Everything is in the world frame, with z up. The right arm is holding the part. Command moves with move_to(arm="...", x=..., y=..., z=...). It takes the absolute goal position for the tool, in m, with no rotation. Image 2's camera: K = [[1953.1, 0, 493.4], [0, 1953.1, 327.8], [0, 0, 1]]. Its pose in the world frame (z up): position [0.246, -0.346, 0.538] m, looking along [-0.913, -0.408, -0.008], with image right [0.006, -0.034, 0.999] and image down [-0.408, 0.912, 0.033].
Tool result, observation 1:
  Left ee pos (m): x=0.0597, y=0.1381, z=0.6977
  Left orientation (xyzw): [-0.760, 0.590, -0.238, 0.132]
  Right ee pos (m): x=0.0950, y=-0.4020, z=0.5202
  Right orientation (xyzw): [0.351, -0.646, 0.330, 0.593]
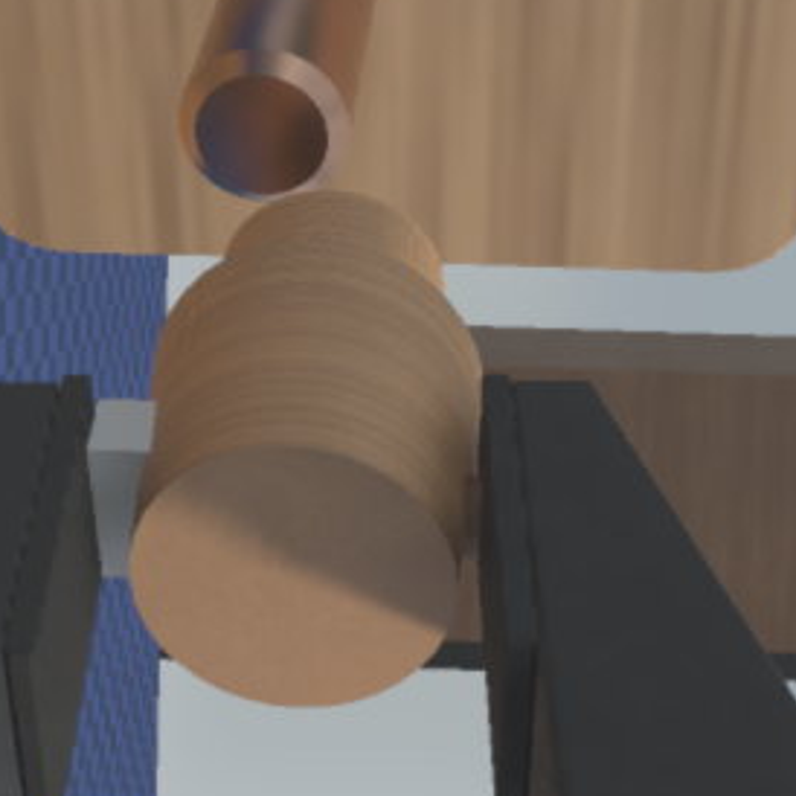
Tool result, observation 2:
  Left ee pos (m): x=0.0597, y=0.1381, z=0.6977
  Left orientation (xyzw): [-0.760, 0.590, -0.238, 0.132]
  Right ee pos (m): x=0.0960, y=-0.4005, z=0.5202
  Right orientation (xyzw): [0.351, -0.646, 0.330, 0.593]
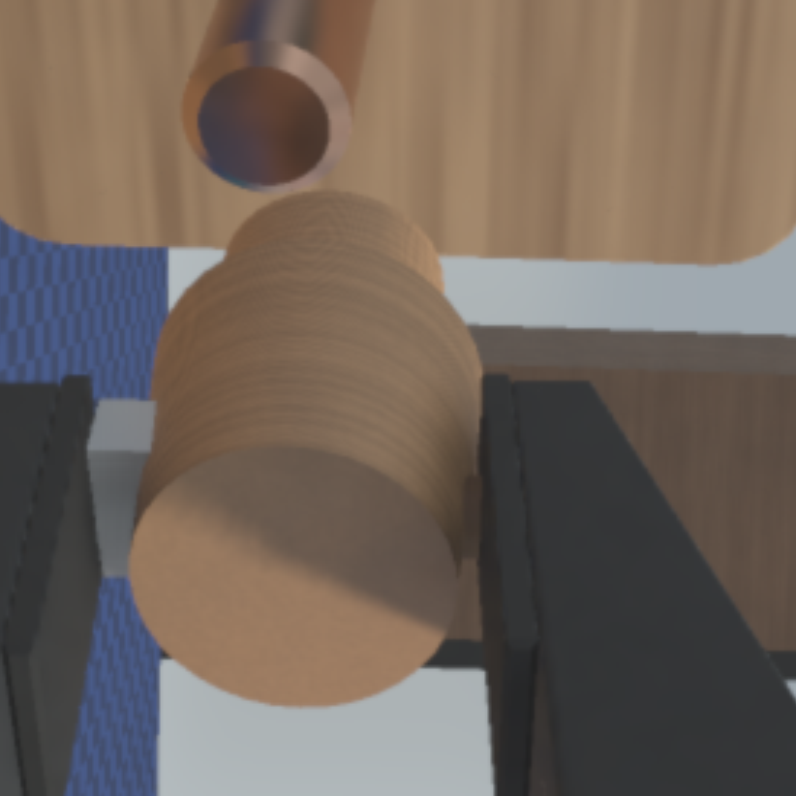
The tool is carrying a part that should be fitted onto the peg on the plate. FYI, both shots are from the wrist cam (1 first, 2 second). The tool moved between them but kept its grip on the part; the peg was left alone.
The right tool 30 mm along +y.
move_to(arm="right", x=0.0960, y=-0.3705, z=0.5202)
